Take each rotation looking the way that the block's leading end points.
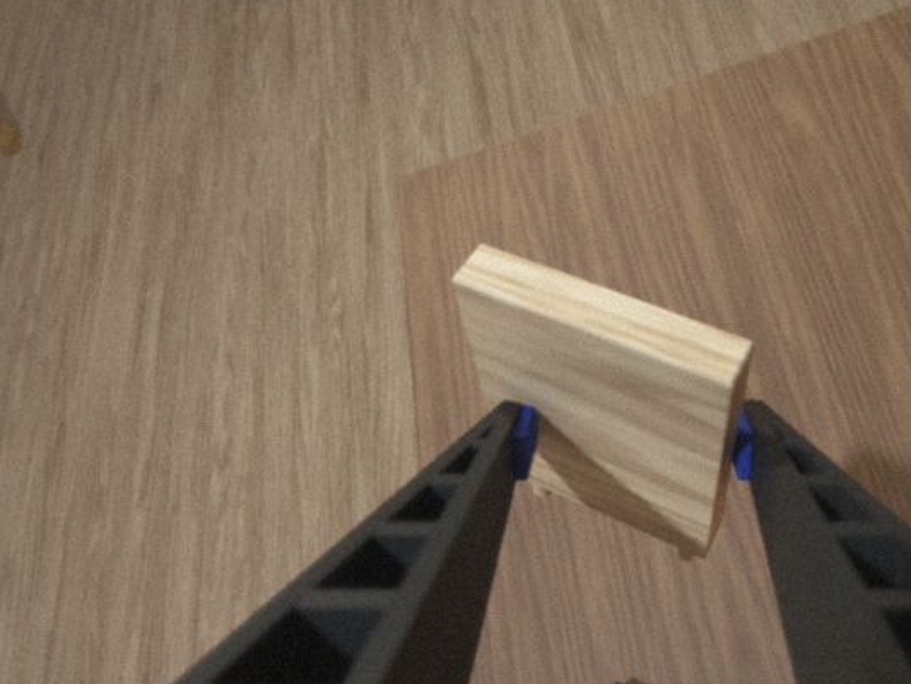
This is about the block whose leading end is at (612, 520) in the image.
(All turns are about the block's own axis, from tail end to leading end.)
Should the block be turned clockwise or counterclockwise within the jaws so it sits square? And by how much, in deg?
26° counterclockwise

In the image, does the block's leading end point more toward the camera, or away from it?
away
